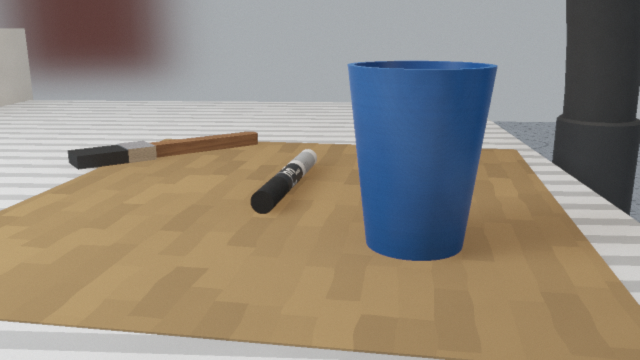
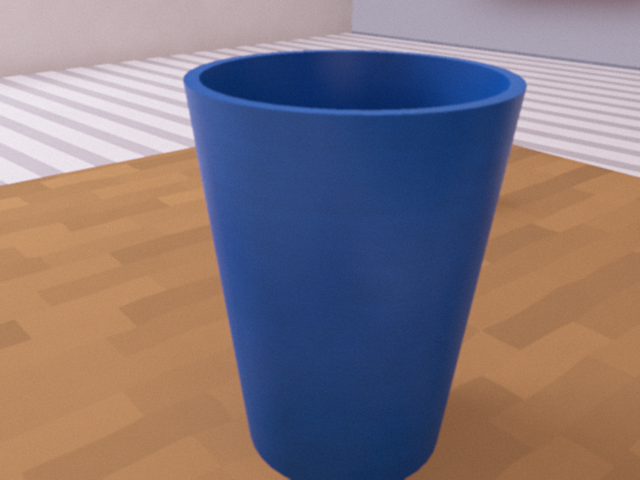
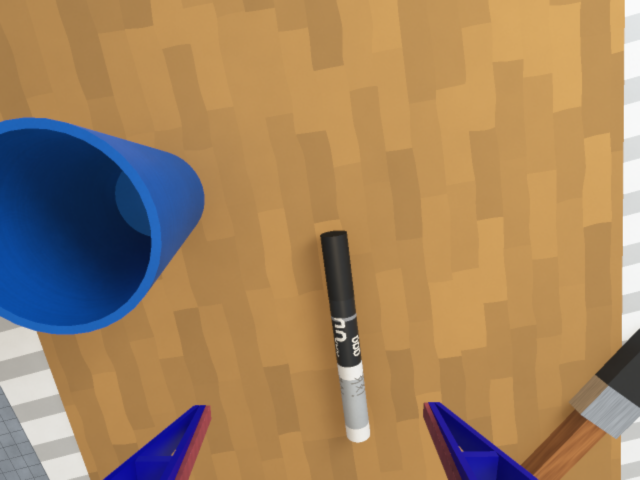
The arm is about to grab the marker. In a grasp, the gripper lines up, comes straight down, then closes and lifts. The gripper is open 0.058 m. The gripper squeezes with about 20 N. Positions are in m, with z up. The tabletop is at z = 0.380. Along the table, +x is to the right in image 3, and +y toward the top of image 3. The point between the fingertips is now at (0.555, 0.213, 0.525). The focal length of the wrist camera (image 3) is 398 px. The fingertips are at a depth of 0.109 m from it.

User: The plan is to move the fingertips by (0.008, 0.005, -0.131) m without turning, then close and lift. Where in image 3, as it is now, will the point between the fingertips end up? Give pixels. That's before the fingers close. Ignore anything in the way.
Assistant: (329, 260)

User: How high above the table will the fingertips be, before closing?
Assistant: 0.013 m

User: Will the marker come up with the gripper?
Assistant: No.

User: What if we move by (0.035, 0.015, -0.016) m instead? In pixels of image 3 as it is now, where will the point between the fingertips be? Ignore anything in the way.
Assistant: (429, 332)

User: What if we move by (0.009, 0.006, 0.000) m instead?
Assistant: (352, 391)

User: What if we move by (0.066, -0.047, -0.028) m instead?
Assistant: (494, 470)

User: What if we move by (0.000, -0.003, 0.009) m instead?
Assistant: (317, 445)
